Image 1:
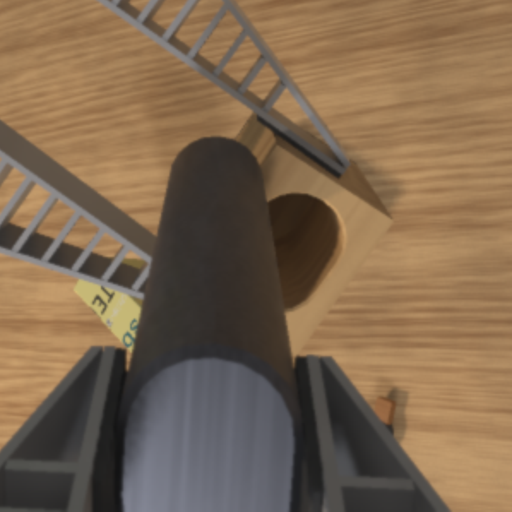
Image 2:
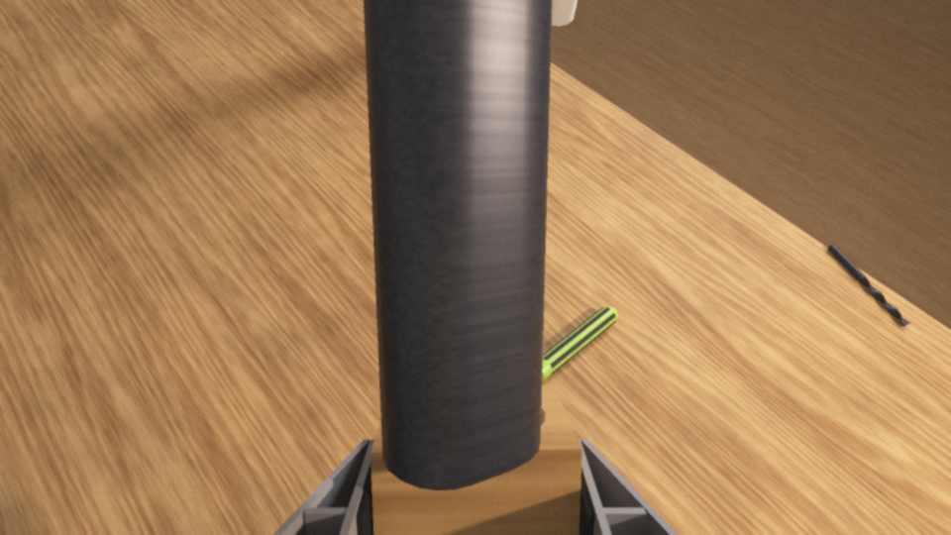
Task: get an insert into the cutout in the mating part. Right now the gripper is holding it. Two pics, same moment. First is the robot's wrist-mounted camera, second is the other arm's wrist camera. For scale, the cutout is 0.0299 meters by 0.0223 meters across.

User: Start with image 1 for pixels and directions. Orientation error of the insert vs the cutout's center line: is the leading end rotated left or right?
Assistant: Right
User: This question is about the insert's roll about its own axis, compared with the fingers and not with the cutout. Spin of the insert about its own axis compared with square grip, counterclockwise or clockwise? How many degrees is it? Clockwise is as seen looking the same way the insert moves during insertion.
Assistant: 1.7° clockwise
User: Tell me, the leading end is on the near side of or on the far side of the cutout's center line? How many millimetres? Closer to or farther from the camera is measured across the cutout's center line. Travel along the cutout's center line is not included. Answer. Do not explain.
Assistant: 17.4 mm to the near side
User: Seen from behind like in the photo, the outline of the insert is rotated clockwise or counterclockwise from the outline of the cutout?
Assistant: counterclockwise
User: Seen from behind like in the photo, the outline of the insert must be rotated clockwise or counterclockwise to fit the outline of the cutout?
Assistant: clockwise
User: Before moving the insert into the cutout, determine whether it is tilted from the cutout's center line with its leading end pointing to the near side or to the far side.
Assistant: Far side
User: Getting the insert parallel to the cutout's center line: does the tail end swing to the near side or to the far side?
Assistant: Far side
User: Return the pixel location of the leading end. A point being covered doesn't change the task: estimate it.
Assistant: (214, 197)
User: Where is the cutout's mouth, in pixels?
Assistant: (286, 252)
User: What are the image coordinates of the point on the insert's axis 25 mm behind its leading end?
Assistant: (213, 231)
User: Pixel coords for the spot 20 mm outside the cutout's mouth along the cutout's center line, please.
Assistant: (296, 286)
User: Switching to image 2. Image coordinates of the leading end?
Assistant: (463, 451)
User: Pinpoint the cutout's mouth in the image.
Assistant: (474, 414)
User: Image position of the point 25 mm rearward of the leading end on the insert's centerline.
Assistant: (462, 318)
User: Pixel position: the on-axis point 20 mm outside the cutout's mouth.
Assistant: (474, 325)
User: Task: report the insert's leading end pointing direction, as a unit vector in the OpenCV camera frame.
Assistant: [0.00, 0.98, 0.22]
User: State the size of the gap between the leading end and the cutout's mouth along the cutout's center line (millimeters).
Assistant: 3.0
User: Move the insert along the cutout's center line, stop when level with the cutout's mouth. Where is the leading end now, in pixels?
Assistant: (463, 466)
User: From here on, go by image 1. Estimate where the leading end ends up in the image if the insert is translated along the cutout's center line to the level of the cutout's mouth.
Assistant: (214, 193)
